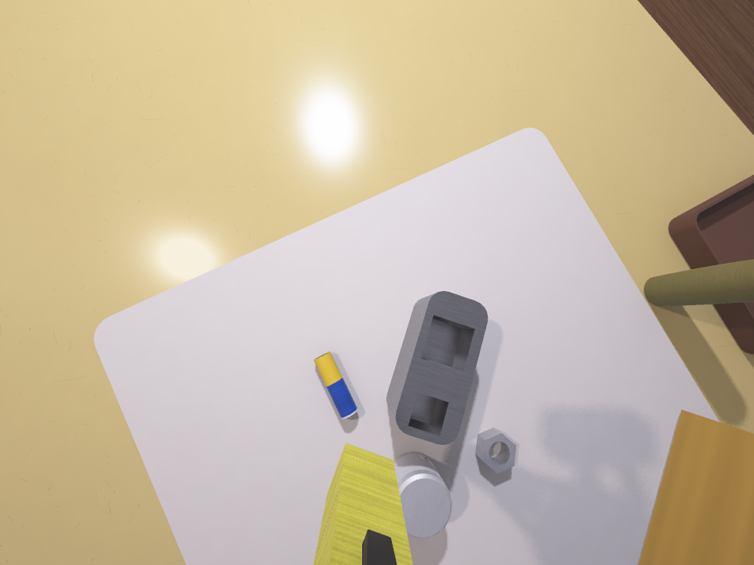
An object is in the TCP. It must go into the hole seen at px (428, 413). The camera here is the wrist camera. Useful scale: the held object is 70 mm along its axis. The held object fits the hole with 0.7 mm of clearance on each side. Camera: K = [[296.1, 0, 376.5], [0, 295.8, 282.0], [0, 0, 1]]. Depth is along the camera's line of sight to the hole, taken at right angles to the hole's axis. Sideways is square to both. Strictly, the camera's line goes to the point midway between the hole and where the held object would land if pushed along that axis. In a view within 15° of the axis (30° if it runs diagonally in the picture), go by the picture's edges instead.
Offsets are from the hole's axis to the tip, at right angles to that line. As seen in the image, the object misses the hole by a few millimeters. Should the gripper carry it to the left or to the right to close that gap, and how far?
To the right, 43.7 mm

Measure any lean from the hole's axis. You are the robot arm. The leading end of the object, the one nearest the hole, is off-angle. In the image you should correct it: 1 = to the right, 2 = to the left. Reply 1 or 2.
2

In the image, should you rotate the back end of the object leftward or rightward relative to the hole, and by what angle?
Rightward, 5°

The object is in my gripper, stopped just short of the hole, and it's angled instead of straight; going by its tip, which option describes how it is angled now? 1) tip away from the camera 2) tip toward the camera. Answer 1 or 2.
2

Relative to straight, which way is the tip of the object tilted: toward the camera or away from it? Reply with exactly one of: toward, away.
toward
